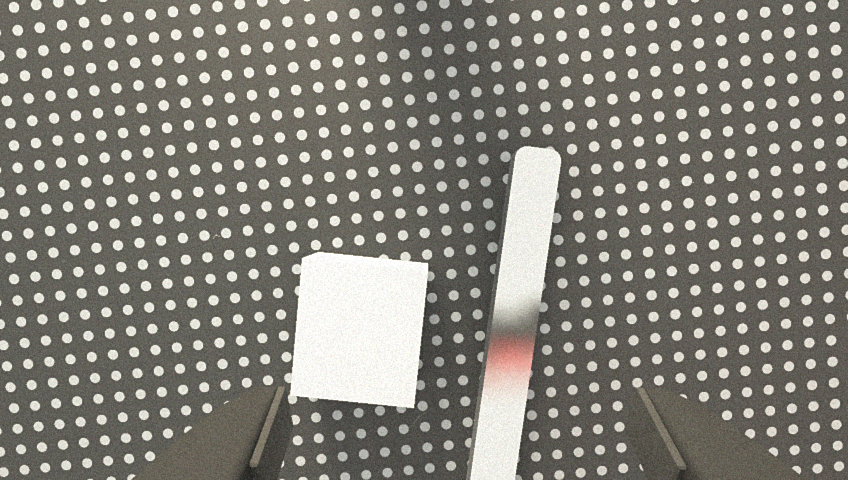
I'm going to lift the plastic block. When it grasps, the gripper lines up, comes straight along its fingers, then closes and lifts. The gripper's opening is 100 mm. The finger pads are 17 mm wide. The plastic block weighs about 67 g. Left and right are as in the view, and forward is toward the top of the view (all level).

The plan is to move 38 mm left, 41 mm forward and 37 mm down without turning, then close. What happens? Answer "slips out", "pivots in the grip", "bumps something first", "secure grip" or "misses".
misses

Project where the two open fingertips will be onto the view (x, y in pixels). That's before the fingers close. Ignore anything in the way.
(215, 255) and (485, 256)

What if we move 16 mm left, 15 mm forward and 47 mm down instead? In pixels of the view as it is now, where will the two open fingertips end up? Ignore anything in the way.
(284, 320) and (537, 321)

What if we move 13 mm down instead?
(302, 389) and (611, 390)

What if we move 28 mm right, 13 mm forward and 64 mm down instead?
(398, 315) and (630, 316)

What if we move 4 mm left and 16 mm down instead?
(292, 386) and (595, 387)

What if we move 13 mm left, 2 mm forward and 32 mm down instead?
(280, 363) and (555, 364)

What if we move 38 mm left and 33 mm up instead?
(77, 467) and (523, 470)

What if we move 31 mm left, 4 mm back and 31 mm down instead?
(230, 380) and (506, 381)
